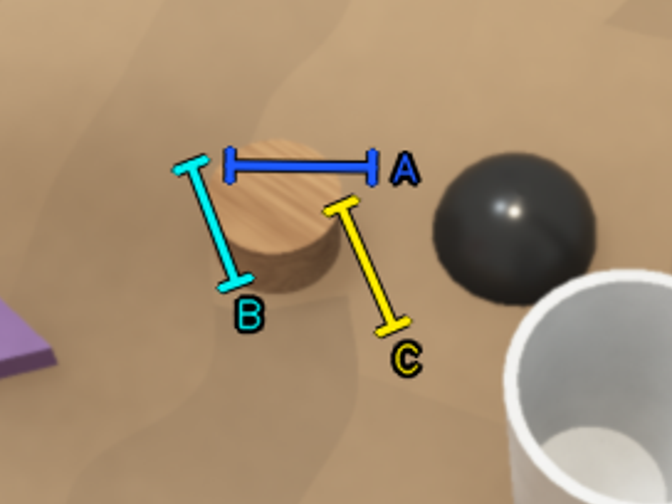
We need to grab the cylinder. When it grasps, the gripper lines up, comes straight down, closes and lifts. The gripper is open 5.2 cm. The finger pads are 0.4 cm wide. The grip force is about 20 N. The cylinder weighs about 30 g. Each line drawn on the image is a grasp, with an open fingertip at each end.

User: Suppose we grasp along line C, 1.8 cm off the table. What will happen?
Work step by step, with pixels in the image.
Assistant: Open fingertips: (341, 206) and (393, 326)
Way in: a finger hits the cylinder at (334, 189).
Answer: A finger hits the cylinder on the way in.
